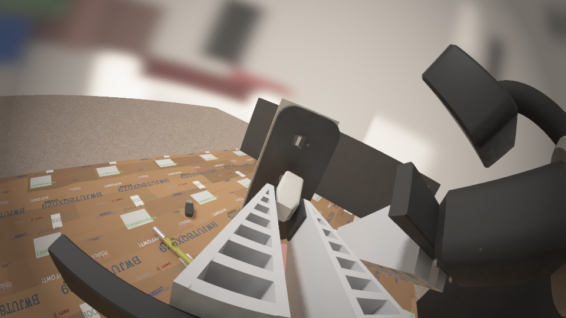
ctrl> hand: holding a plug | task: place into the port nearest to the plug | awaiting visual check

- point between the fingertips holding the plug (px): [281, 205]
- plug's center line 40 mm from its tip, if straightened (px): [299, 209]
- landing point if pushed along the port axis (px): [292, 171]
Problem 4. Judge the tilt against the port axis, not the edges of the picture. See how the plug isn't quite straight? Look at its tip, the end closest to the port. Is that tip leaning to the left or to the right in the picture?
Right
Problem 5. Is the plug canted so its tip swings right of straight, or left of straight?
Right
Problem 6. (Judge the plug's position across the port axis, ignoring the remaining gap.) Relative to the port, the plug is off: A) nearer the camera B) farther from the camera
A
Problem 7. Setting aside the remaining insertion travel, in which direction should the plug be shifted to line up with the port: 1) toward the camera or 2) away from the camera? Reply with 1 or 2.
2
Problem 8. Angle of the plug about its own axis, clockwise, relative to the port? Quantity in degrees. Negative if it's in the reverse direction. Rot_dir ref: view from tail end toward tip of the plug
+6
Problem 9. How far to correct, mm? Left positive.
7.7 mm
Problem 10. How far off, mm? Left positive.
-7.7 mm
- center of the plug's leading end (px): [293, 176]
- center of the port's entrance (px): [282, 180]
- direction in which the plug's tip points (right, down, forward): [0.16, -0.22, 0.96]
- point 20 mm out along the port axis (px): [282, 193]
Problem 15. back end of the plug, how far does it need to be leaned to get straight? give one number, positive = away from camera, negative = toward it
+6°
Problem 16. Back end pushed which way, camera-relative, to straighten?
Away from the camera.
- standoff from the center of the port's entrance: 9.5 mm
